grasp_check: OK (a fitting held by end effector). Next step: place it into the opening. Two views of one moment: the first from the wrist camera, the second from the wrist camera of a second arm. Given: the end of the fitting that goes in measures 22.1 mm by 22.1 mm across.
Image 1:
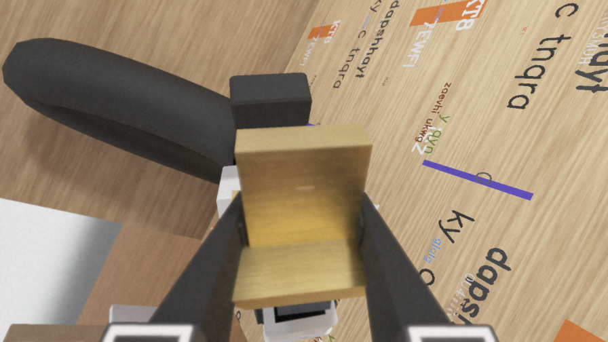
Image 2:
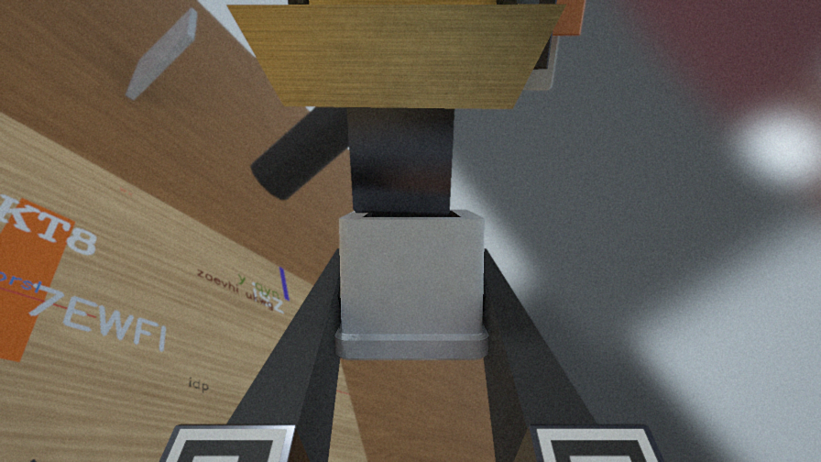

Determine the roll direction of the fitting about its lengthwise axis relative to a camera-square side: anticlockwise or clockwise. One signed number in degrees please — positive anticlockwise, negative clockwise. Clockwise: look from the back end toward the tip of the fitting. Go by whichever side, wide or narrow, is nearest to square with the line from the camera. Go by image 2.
-4

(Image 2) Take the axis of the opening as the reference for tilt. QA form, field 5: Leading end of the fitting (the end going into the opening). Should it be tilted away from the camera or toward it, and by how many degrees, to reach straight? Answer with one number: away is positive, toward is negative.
-18°

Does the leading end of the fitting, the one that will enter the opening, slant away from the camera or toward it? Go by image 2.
away

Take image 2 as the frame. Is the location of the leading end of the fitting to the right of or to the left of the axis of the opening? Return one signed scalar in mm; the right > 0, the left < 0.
-1.8

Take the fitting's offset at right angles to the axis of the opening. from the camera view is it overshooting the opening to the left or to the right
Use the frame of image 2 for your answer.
to the left

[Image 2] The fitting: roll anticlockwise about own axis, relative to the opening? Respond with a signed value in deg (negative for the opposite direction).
-3

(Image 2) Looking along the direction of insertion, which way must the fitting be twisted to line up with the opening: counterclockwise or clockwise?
counterclockwise

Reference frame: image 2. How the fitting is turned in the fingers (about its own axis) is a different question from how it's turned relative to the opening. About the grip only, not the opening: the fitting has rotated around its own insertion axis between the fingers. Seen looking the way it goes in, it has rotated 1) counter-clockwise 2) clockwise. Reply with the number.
1
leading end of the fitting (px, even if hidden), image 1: [301, 289]
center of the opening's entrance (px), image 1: [296, 291]
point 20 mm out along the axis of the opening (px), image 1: [299, 281]
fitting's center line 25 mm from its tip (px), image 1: [301, 255]
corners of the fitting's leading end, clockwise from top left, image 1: [276, 270], [320, 266], [328, 309], [279, 315]
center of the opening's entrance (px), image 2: [411, 213]
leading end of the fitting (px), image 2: [404, 198]
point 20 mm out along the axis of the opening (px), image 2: [411, 133]
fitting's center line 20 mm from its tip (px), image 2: [404, 117]
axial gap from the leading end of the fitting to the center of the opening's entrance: 3.8 mm
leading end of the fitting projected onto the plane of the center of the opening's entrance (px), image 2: [404, 213]
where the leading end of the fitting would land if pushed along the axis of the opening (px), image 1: [300, 290]
